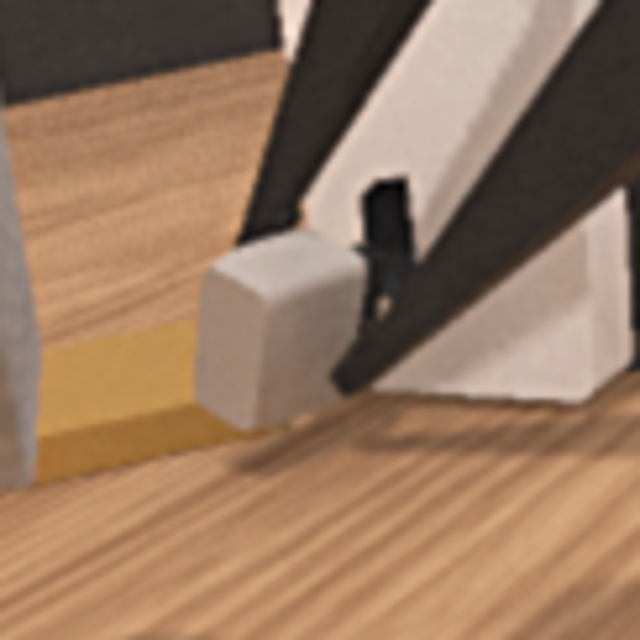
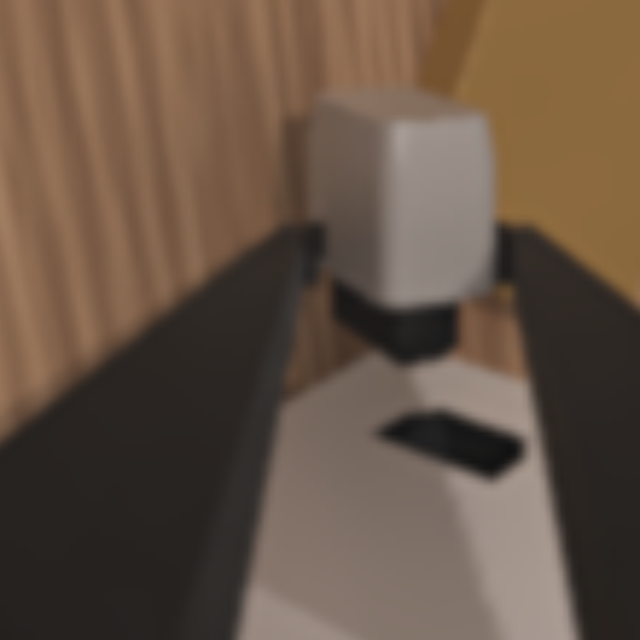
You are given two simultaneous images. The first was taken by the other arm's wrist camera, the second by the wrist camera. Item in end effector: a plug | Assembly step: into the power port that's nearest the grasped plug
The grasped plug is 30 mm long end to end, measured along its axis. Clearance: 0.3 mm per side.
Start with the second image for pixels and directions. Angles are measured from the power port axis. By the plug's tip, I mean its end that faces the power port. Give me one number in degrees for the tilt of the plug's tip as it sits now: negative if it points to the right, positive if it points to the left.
+8°

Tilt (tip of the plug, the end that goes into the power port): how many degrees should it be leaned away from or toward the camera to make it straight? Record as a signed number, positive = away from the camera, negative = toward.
7°

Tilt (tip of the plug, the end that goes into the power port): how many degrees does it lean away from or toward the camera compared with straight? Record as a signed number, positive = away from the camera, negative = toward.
-7°

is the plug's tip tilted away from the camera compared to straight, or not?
no

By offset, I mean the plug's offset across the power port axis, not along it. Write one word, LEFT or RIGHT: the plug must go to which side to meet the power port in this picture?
RIGHT

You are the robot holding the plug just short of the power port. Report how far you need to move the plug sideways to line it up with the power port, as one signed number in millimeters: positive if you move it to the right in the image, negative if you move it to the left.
+5.4 mm

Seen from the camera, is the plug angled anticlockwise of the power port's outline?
No

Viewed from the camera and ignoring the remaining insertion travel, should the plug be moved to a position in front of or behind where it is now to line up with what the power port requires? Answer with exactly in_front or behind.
in_front

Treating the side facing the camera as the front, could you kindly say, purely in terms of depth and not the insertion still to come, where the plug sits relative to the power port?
Behind it

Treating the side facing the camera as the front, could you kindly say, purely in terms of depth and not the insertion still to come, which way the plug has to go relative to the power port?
Toward the front
